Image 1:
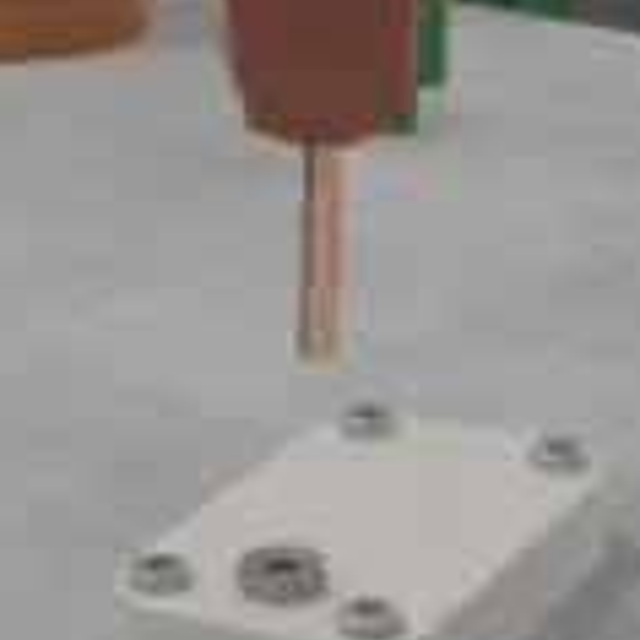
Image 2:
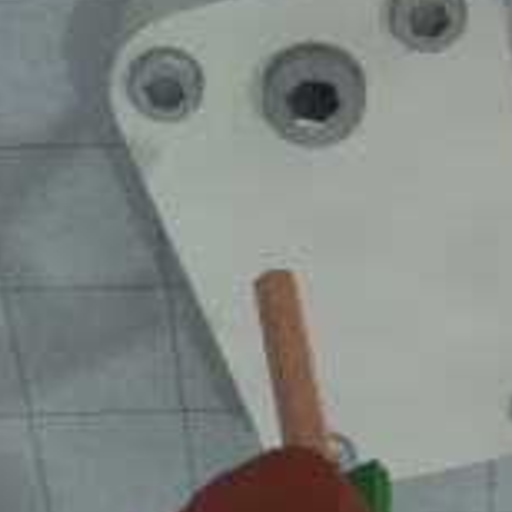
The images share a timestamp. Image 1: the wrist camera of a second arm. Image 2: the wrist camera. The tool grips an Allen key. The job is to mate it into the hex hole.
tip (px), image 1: [316, 359]
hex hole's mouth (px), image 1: [281, 563]
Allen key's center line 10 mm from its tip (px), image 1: [320, 251]
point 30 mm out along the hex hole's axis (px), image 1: [273, 265]
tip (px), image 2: [275, 280]
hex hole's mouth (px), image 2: [313, 103]
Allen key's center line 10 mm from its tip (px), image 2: [295, 386]
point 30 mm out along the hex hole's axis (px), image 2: [307, 328]
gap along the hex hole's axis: 20.7 mm
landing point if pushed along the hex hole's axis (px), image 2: [283, 132]
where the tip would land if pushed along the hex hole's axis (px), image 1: [321, 562]
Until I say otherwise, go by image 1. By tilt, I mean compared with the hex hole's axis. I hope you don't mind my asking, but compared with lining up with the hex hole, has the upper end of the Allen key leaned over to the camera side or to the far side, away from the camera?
Far side
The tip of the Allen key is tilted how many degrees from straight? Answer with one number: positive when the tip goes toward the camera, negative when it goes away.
+17°
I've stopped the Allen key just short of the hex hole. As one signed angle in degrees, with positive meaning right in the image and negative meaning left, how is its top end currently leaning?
3°
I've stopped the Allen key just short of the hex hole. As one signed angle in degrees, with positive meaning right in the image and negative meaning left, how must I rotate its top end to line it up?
-3°
